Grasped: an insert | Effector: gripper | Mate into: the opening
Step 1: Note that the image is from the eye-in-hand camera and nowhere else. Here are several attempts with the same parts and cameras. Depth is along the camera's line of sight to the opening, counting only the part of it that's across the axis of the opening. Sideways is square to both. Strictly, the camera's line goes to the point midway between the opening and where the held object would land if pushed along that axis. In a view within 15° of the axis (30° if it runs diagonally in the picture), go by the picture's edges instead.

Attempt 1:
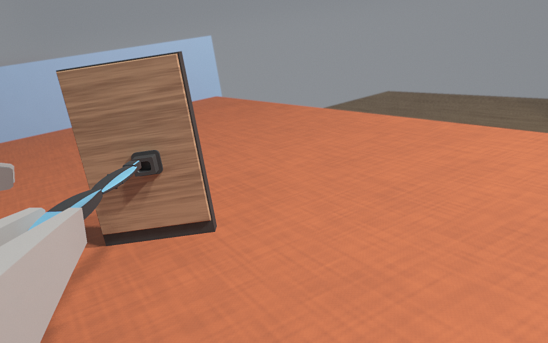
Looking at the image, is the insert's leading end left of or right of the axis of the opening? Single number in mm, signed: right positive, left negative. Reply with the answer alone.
-0.4
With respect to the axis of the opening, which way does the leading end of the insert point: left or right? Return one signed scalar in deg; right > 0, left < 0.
4
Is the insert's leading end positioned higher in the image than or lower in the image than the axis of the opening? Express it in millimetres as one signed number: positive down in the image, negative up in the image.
-4.9
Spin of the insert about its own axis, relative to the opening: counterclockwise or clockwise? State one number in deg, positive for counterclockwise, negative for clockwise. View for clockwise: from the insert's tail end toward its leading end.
-5
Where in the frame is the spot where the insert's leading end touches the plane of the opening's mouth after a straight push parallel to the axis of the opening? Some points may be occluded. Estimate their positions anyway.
[141, 158]
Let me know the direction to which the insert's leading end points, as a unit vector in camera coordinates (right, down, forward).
[0.07, -0.28, 0.96]

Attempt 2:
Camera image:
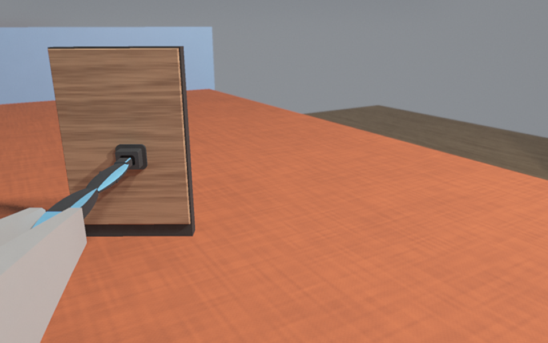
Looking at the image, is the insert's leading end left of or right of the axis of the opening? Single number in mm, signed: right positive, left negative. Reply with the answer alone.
0.0
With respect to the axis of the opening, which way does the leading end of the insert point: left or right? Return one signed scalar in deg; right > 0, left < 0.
0
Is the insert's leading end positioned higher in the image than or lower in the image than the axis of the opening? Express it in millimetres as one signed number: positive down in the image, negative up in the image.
0.0
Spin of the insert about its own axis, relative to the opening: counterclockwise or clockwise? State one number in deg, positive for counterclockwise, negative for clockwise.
0
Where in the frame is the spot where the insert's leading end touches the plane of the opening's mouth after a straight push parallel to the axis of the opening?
[127, 160]
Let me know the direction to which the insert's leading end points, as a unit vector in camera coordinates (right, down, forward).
[0.01, -0.30, 0.95]

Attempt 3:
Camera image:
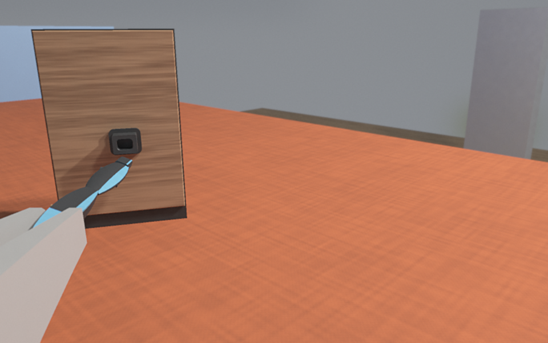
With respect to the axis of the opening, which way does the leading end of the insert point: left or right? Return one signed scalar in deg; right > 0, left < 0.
15
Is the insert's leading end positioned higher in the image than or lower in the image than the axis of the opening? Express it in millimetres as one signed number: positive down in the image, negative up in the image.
8.6
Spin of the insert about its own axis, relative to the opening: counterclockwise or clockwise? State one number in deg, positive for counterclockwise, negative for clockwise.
-22
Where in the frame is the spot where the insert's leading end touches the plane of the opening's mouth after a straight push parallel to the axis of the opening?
[126, 161]
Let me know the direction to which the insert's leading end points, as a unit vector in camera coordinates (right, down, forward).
[0.01, -0.30, 0.95]

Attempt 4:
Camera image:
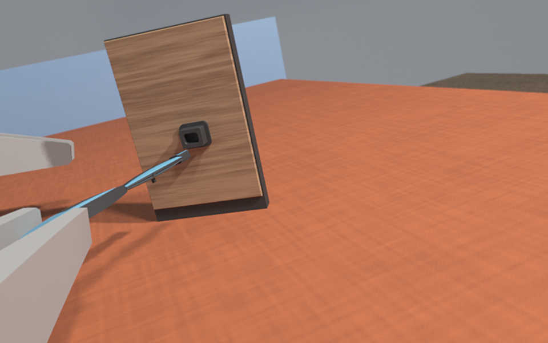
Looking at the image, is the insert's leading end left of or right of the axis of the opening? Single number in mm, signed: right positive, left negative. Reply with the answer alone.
1.0
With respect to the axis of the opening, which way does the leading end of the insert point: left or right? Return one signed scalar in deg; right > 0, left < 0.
16
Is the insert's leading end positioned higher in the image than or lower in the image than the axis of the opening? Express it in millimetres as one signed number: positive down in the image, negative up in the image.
4.9
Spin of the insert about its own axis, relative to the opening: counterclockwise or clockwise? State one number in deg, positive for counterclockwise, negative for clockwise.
13
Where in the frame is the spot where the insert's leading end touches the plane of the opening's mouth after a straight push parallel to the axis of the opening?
[193, 147]
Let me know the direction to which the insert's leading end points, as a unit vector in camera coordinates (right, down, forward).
[0.41, -0.35, 0.84]

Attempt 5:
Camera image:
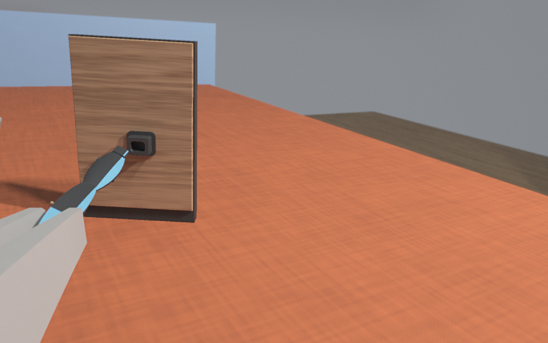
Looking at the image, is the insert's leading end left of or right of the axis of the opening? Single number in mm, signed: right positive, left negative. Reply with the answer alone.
-3.0
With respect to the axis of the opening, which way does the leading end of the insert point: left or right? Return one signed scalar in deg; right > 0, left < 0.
-1
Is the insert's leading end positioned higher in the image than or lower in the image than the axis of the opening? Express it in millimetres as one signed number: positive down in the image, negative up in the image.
-1.7
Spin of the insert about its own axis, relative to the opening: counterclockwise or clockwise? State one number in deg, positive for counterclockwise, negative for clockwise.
-28
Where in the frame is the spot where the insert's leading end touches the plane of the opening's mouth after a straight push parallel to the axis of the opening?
[131, 143]
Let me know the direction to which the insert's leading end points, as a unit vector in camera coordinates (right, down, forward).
[-0.01, -0.38, 0.93]

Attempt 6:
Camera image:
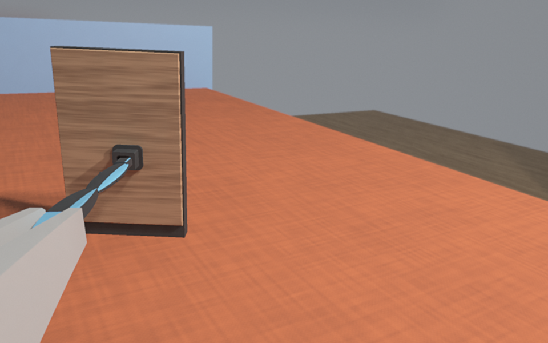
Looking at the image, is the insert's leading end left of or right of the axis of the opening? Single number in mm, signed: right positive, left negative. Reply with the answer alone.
3.2
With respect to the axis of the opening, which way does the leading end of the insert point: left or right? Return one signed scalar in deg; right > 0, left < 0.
0
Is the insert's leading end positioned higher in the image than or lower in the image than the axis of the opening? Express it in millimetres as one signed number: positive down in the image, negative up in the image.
-1.4
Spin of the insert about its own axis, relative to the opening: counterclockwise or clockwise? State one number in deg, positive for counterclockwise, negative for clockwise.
4
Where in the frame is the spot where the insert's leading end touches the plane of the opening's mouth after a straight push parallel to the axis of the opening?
[129, 158]
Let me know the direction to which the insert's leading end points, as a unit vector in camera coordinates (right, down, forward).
[0.01, -0.30, 0.95]

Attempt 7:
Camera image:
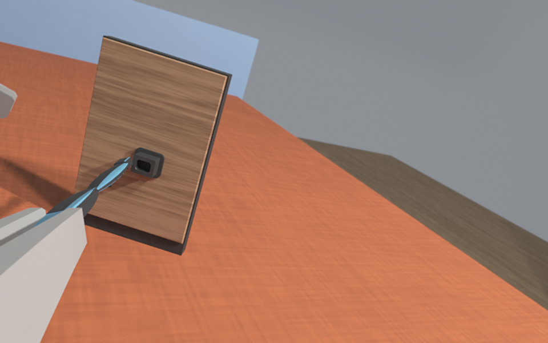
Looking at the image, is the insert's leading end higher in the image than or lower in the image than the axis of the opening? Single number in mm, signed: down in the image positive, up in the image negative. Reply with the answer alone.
-6.4
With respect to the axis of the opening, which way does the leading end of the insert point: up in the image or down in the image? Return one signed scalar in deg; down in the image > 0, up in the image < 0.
-5
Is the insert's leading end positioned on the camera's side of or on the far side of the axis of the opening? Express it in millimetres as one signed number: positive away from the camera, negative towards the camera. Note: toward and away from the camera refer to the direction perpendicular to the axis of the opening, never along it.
5.9
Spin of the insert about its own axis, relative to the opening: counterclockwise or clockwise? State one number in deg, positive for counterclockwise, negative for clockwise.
29
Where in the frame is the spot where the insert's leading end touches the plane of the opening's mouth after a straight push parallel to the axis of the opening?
[126, 161]
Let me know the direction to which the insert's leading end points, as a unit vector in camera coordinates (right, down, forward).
[0.01, -0.30, 0.95]

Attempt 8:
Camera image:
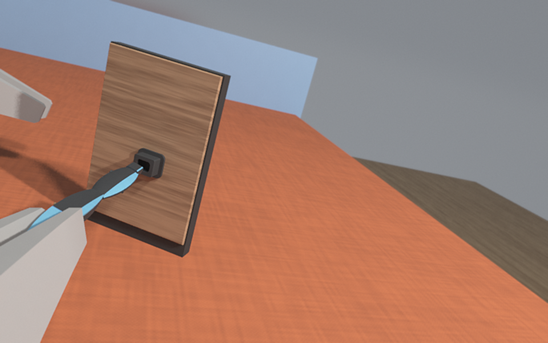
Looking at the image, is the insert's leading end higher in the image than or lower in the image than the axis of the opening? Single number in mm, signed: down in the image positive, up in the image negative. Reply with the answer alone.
0.0
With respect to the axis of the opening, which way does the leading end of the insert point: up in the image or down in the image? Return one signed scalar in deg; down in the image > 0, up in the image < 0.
-7
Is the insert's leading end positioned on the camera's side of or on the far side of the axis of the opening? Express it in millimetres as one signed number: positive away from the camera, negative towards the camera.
0.0
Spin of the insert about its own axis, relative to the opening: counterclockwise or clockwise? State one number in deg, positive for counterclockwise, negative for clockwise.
-16
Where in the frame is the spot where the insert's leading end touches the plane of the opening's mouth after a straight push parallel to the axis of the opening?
[142, 165]
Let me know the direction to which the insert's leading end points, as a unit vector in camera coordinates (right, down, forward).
[0.08, -0.26, 0.96]
